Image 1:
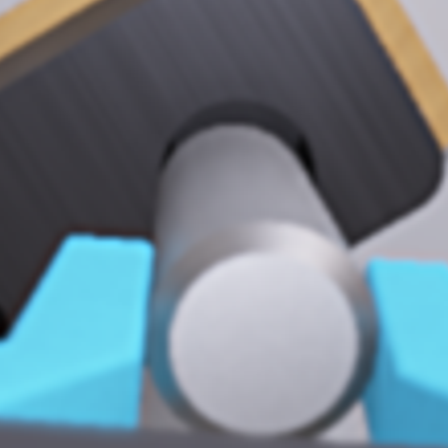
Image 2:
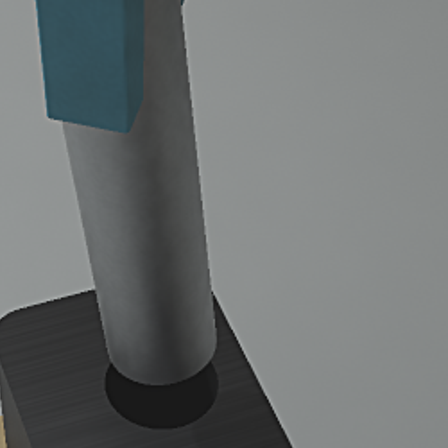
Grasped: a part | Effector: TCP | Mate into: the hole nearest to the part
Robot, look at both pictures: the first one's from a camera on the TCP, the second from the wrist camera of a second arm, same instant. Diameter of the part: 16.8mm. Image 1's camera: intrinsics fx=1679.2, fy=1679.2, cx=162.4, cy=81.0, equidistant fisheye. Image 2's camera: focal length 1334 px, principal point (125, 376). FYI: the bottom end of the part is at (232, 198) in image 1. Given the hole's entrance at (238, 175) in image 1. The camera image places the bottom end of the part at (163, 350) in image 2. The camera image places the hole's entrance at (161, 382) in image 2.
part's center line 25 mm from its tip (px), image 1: (240, 234)
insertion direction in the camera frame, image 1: [0.03, -0.20, 0.98]
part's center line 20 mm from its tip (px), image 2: (149, 259)
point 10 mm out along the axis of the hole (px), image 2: (162, 343)
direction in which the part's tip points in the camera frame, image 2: [0.12, 0.64, 0.76]
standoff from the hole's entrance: 9 mm
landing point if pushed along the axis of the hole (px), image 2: (161, 387)
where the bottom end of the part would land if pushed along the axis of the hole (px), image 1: (231, 177)

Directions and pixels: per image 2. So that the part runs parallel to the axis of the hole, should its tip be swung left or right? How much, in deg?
7° left

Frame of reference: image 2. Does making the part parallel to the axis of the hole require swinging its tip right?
no

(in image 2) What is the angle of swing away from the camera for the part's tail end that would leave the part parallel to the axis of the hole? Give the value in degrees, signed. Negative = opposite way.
-2

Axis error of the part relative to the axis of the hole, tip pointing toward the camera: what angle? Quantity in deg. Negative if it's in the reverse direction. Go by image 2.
+2

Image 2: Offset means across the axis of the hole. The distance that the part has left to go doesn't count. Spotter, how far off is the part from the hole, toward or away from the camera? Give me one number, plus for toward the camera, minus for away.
+1 mm
